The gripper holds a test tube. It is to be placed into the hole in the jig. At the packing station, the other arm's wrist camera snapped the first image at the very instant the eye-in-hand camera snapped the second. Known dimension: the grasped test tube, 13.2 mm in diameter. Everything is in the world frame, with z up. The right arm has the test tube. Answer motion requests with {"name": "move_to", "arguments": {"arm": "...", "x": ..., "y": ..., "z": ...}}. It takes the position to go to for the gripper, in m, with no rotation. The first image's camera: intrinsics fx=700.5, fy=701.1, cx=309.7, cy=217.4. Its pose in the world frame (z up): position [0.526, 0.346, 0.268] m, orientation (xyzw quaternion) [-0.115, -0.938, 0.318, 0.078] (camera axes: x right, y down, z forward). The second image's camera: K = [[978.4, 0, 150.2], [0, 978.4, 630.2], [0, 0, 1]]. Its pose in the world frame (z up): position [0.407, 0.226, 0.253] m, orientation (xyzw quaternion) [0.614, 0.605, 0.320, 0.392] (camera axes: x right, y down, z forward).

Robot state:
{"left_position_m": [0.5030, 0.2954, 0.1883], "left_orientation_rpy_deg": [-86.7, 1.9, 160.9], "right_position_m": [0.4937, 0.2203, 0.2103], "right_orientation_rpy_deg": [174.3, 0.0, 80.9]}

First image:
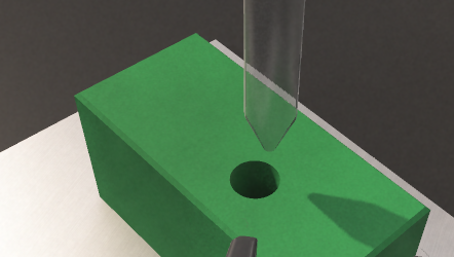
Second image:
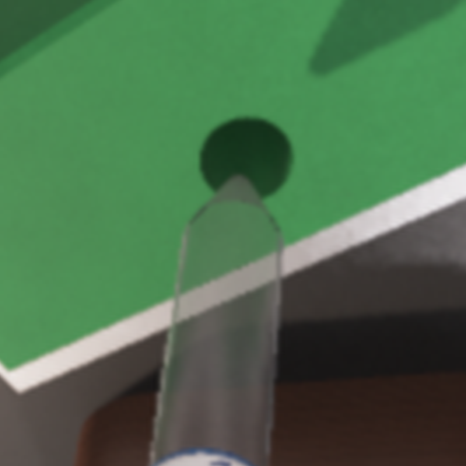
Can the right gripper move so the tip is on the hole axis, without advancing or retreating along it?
{"name": "move_to", "arguments": {"arm": "right", "x": 0.4976, "y": 0.2210, "z": 0.2103}}
